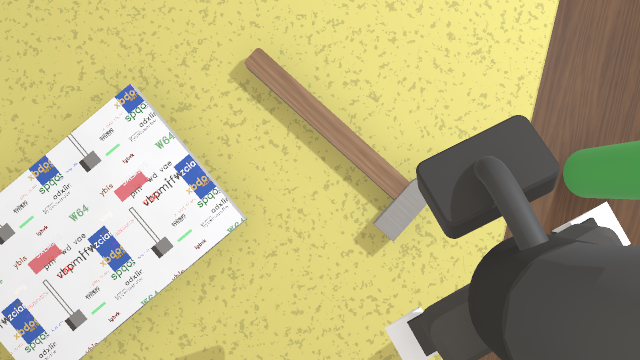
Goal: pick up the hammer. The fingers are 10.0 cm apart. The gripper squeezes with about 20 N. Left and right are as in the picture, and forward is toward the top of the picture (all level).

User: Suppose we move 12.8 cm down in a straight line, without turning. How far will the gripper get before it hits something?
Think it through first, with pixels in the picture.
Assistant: Path of the gripper's tip: (488, 275) to (452, 257)
Height above the table: 12.3 cm to -0.5 cm
After 12.3 cm, a finger hits the table at (503, 223).
Answer: About 12.3 cm
